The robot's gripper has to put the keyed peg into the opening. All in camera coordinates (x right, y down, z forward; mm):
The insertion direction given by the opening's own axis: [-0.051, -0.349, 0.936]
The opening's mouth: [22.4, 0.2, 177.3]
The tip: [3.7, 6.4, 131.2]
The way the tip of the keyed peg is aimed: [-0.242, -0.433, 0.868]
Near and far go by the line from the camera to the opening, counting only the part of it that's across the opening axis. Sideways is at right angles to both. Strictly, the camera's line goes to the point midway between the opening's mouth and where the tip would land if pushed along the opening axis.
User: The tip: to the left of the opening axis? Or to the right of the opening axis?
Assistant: Left

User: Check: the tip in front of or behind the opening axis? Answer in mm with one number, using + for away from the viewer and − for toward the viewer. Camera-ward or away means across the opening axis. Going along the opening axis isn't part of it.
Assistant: -17

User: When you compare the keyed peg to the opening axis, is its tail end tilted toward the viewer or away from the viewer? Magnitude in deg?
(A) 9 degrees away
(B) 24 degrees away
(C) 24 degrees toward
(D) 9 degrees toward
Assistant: A

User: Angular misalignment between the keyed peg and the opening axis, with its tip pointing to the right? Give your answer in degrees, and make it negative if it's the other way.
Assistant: -8
